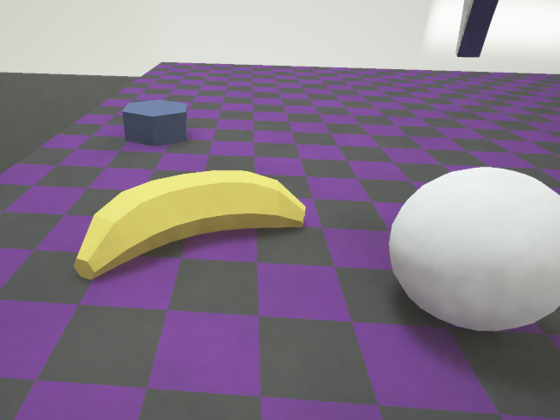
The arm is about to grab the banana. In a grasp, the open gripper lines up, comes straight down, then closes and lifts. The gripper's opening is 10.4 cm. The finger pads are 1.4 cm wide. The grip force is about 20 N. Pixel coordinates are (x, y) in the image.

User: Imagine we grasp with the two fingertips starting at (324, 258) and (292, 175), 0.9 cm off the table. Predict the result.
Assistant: It slips out of the fingers as they lift.
